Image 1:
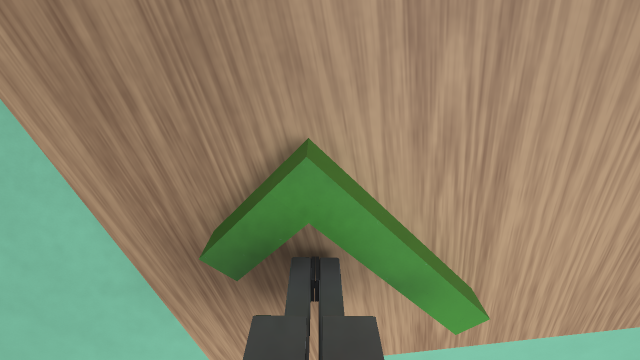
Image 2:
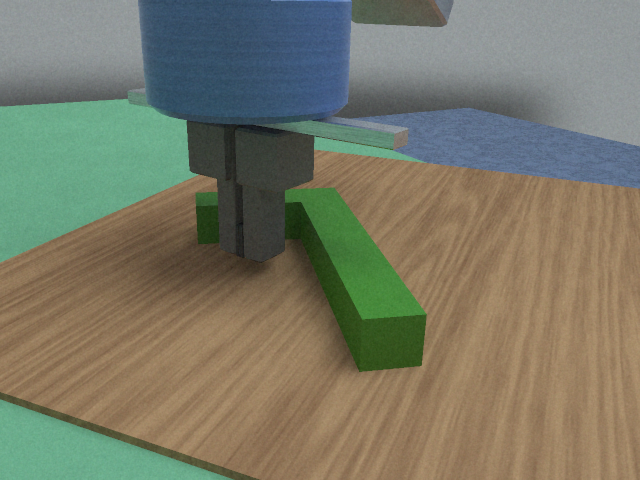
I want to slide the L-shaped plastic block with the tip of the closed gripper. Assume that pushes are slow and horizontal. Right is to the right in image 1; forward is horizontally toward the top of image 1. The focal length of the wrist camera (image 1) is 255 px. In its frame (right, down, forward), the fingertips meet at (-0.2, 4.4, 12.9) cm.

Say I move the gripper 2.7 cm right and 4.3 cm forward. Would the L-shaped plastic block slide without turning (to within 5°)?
No
